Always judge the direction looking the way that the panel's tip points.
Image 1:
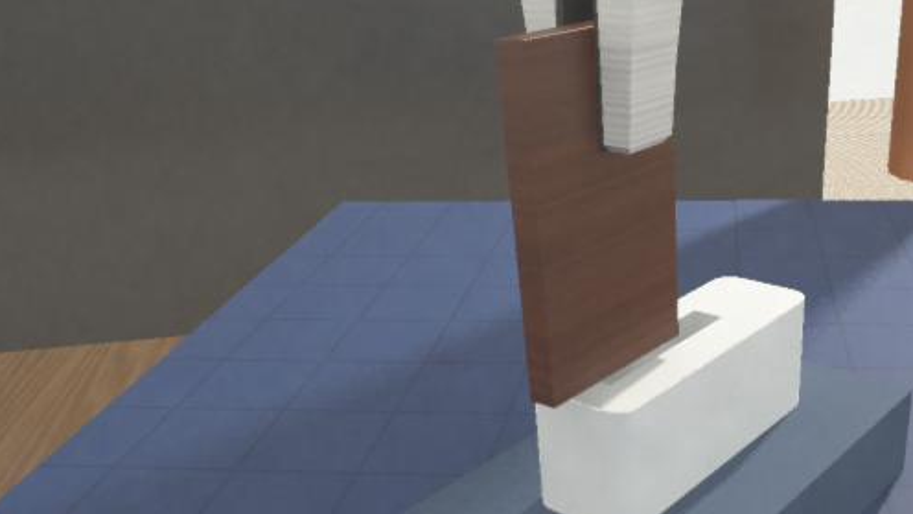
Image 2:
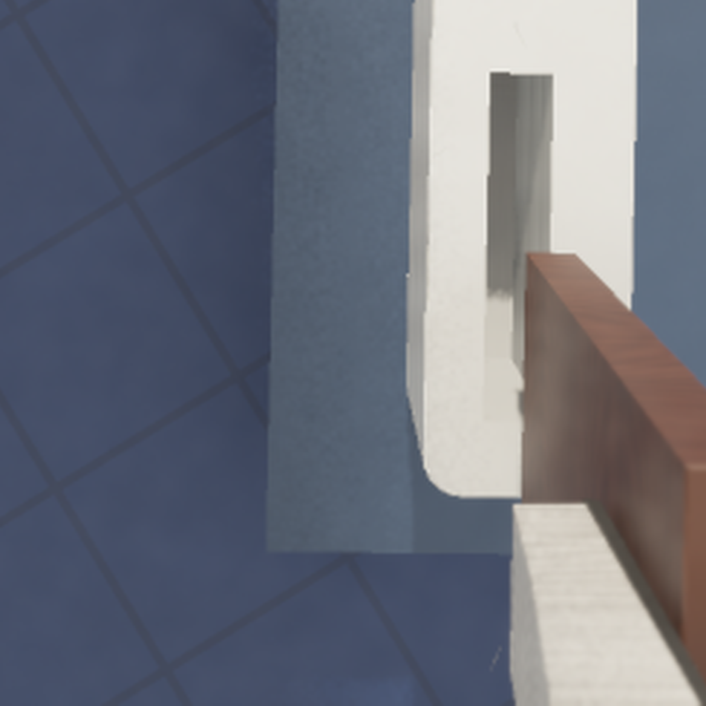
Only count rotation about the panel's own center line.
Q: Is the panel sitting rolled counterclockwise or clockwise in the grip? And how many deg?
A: 0°

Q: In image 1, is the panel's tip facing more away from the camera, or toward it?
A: away
